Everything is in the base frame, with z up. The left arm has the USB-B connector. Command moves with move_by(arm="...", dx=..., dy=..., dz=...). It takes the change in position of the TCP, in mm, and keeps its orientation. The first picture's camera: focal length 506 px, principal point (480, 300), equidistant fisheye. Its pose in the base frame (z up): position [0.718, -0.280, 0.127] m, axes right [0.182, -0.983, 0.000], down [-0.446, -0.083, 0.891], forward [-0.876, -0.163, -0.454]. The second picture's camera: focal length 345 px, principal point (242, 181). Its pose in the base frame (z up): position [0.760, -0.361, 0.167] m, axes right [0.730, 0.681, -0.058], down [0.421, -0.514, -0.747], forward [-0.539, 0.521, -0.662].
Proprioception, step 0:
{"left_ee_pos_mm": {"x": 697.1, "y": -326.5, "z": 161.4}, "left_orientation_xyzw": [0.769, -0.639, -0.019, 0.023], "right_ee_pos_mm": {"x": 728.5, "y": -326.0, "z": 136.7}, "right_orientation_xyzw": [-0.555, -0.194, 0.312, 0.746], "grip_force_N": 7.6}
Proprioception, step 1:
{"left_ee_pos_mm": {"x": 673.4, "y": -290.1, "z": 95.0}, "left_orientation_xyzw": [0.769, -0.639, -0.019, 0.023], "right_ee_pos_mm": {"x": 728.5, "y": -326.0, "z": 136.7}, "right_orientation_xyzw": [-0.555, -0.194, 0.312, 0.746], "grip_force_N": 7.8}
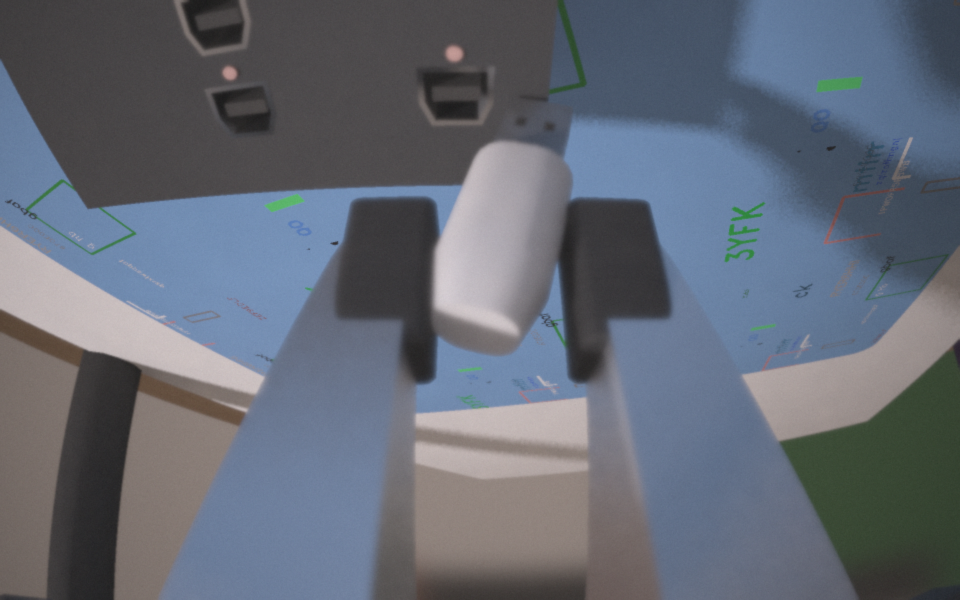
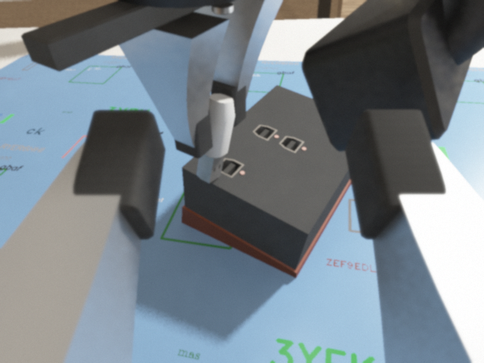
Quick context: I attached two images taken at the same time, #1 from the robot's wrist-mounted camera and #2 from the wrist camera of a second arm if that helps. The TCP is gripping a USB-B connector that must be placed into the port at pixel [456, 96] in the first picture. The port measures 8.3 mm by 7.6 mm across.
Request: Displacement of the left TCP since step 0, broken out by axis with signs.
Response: {"x": -23.7, "y": 36.4, "z": -66.4}
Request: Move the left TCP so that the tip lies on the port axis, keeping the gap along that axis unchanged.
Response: move_by(arm="left", dx=1.0, dy=11.6, dz=-0.5)
